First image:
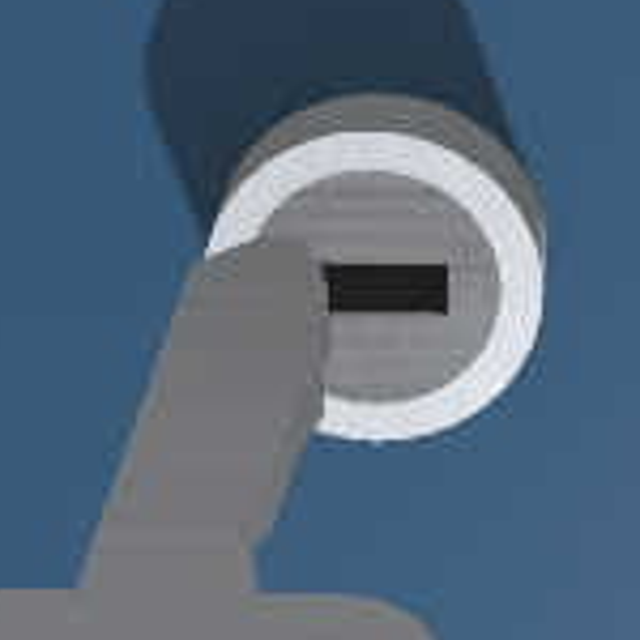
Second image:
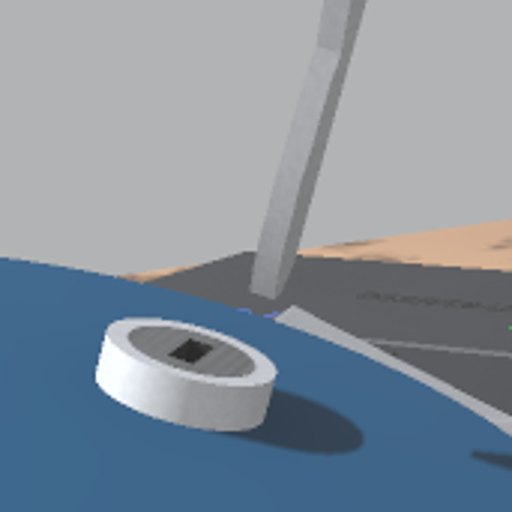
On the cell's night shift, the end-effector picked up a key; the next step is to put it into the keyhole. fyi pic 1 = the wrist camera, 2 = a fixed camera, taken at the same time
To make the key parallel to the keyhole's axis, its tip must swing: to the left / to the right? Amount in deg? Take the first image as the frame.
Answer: 0 deg
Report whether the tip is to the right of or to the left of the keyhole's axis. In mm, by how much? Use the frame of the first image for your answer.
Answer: Left, 5.1 mm
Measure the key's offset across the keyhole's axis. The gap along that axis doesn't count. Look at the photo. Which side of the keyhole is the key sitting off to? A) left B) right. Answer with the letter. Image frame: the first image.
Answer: A
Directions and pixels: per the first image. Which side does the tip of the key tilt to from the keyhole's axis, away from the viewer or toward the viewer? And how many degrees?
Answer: 0 deg
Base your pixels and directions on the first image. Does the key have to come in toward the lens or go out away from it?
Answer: out
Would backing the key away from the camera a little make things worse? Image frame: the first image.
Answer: No
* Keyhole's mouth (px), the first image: (373, 288)
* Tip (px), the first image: (278, 262)
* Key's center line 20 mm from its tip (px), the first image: (220, 463)
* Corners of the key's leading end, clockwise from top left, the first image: (254, 238), (301, 238), (302, 286), (256, 286)
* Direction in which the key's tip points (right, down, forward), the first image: [0.02, -0.28, 0.96]
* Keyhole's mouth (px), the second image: (191, 351)
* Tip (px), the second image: (264, 293)
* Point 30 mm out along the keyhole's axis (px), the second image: (264, 77)
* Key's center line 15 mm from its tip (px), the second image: (301, 158)
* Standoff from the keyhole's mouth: 7.3 mm
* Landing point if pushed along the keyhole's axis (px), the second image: (247, 357)
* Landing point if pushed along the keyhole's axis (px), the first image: (296, 201)
